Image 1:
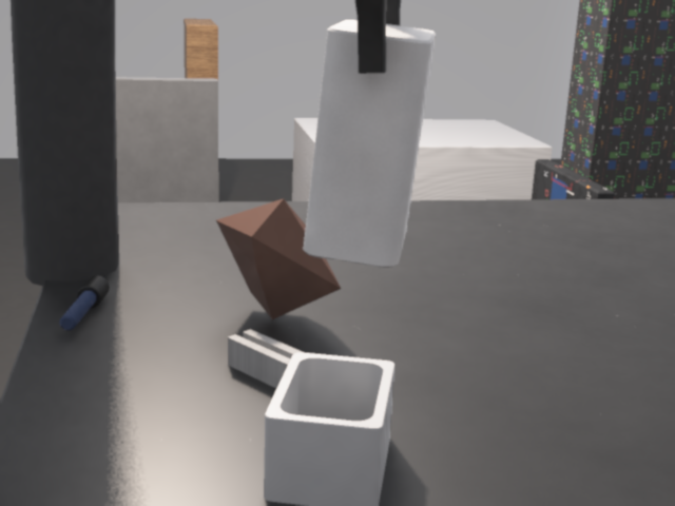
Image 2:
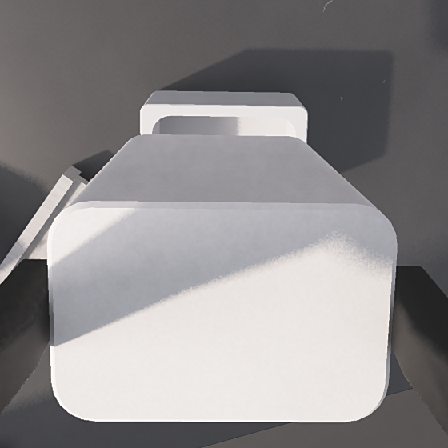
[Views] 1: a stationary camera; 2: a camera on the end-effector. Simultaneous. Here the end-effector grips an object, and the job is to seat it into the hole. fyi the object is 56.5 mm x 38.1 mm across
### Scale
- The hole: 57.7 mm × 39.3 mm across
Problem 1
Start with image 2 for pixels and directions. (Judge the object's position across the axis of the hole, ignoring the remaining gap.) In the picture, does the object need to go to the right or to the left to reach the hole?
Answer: It needs to go to the right.
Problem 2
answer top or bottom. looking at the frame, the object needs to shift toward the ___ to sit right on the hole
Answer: bottom
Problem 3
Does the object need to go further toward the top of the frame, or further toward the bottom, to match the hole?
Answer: Further toward the bottom
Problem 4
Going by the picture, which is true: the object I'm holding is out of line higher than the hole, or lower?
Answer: higher
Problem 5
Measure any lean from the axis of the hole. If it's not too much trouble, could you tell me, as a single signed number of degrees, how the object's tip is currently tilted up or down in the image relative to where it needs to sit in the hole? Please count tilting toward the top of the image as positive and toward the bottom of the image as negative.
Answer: -5°
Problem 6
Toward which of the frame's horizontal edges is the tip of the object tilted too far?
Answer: Toward the bottom edge
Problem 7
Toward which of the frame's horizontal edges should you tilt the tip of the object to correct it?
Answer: Toward the top edge
